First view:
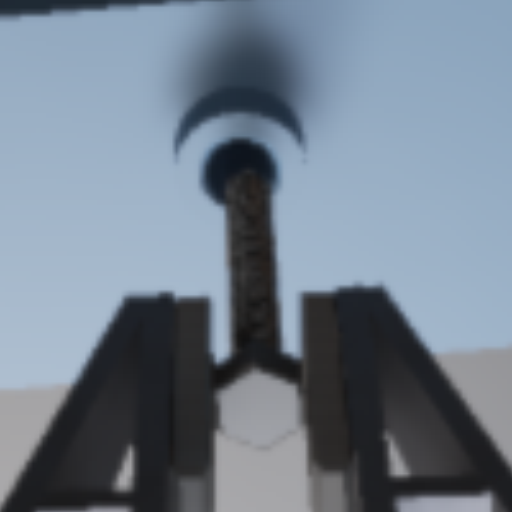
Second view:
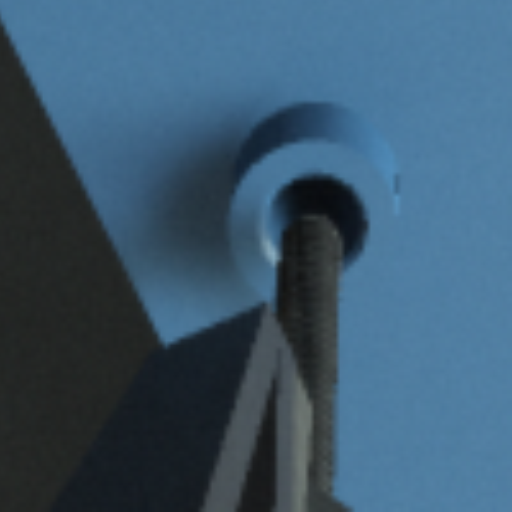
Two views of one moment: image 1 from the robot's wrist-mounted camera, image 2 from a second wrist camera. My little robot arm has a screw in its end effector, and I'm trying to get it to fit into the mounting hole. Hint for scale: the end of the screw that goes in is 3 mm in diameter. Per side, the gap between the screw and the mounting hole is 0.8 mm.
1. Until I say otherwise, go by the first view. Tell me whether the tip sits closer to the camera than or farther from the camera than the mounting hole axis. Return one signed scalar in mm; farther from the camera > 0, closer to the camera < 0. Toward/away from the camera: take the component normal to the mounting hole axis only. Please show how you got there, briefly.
The first view: tip at [248, 191], mounting hole at [240, 173]
The second view: tip at [309, 243], mounting hole at [313, 226]
Let g be the gap along the axis, d the offset away from the first view's camera, and s the offset to the right in the first view
s ≈ 0.4 mm
In the first view it looks 1.1 mm out along the axis: 0.47 g + 0.88 d = 1.1
In the second view it looks 0.7 mm out along the axis: 0.49 g - 0.39 d - 0.78 s = 0.7
Solving: g = 2.1 mm, d = 0.1 mm
Answer: +0.1
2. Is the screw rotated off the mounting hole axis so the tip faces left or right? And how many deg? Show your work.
Tip at [248, 191]
20 mm back along its center line: [257, 379]
If it were straight, that would be at [255, 378]
The difference has a component of 2.4 px right
At about 19.0 px/mm, that's 2.4 / 19.0 = 0.1 mm
Its back end leans asin(0.1 / 20) = 0° that way
Answer: 0°
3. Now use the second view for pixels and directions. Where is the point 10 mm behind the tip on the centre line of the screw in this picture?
[302, 374]
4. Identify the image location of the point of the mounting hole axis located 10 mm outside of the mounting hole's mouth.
[306, 354]
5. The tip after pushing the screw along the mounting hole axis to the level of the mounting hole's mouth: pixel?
[311, 217]
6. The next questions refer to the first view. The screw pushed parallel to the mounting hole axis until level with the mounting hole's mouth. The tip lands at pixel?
[247, 174]
